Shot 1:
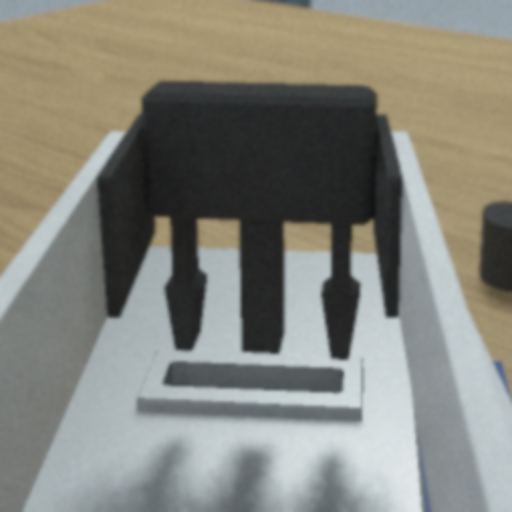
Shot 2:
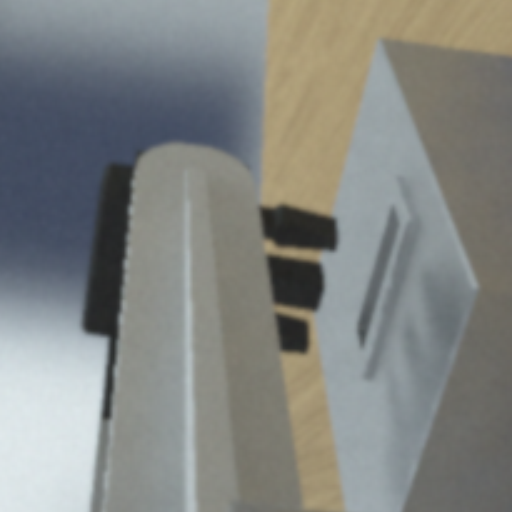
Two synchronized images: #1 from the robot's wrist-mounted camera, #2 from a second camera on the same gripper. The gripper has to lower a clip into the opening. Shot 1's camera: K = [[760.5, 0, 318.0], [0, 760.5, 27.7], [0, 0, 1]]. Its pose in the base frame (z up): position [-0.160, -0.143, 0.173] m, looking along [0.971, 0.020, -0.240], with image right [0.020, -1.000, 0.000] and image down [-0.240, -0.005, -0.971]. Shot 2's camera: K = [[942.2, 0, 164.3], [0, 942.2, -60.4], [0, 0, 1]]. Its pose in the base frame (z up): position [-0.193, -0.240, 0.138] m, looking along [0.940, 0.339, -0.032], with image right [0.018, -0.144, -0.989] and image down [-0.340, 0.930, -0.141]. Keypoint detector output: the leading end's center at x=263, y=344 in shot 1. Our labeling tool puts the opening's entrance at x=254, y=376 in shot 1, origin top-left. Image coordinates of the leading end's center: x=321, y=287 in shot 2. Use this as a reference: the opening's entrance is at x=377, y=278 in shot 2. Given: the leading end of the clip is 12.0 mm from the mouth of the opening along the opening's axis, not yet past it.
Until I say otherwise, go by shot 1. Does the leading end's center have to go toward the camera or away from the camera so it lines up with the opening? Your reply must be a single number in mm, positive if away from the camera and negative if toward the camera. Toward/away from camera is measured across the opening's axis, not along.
7.9
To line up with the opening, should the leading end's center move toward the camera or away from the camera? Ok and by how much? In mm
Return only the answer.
away, 7.9 mm
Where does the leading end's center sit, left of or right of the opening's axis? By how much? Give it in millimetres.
right, 1.7 mm
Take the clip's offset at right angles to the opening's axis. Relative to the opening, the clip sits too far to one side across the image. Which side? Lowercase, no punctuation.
right
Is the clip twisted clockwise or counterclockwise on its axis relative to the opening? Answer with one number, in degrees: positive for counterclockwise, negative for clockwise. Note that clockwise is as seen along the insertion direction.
-2
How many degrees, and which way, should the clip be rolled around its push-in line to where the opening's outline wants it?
2° counterclockwise.
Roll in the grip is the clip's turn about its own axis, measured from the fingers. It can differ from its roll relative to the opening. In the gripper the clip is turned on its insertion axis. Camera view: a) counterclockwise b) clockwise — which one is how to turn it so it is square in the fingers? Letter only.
a
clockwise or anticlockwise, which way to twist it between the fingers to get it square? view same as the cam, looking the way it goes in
anticlockwise
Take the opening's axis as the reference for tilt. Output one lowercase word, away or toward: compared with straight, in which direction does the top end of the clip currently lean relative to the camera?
away
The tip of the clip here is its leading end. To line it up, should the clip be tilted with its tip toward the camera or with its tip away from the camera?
Tilt it 3° with its tip away from the camera.
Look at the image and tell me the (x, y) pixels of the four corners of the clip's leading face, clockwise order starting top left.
x=183, y=328, x=351, y=337, x=349, y=360, x=173, y=350
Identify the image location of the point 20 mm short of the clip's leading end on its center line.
x=262, y=222
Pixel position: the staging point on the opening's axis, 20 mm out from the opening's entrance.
x=251, y=269
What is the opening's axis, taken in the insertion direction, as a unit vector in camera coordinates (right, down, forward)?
[0.00, 0.97, 0.24]
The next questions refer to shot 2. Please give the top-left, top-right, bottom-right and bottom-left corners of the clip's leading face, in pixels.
x=336, y=216, x=339, y=239, x=307, y=356, x=305, y=330
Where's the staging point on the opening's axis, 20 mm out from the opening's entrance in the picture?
x=269, y=264
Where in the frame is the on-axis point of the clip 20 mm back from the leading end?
x=208, y=268
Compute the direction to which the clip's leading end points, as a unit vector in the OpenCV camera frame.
[0.99, 0.16, -0.02]
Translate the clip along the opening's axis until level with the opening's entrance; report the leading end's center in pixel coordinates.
x=388, y=296
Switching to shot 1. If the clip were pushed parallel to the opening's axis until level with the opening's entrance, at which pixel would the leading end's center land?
x=265, y=410
